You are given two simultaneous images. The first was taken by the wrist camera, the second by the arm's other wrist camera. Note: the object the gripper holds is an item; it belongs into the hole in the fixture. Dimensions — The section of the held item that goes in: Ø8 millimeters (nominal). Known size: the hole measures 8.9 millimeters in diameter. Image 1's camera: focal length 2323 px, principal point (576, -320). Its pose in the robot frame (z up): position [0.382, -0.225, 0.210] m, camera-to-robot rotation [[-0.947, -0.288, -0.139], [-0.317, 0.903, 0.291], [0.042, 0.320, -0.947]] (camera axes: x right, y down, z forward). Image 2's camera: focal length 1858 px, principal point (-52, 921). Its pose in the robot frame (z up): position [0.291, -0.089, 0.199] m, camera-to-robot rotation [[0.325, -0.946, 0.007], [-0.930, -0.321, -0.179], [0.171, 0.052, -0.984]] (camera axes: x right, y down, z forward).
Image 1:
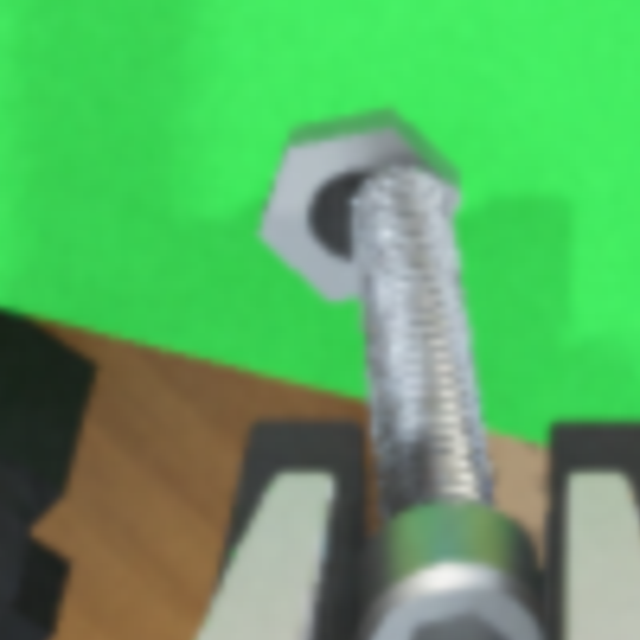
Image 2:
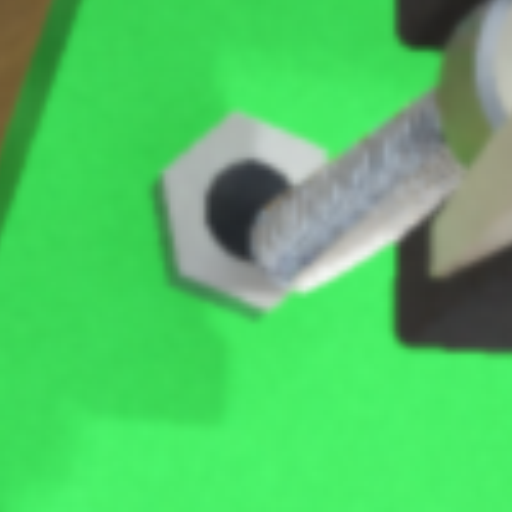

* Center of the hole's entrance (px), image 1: (360, 216)
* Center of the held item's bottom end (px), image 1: (400, 207)
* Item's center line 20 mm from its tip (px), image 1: (418, 354)
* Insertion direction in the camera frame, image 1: [-0.04, -0.32, 0.95]
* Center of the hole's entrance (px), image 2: (252, 211)
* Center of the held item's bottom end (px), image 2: (294, 242)
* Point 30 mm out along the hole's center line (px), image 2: (391, 75)
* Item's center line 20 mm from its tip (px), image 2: (382, 187)
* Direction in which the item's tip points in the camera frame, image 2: [-0.15, -0.15, 0.98]
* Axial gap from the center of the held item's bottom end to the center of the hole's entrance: 3.2 mm
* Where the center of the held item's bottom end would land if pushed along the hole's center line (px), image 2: (281, 254)
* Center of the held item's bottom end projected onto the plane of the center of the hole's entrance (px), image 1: (402, 186)

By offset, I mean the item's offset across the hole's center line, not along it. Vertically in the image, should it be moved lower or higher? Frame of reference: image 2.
Higher

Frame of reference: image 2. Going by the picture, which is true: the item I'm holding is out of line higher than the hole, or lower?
lower

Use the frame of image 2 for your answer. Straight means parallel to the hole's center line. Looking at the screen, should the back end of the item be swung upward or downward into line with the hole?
upward

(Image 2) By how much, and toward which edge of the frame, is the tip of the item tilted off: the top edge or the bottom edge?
5° toward the top edge

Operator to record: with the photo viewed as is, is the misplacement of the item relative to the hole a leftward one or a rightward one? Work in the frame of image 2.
Rightward

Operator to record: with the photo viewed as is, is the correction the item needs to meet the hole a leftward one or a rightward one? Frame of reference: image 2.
Leftward

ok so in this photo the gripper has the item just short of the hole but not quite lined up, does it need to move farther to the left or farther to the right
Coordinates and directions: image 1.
farther to the left

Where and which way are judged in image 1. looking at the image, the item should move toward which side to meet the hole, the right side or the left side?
the left side

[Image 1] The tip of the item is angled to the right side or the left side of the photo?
It is angled to the left side.
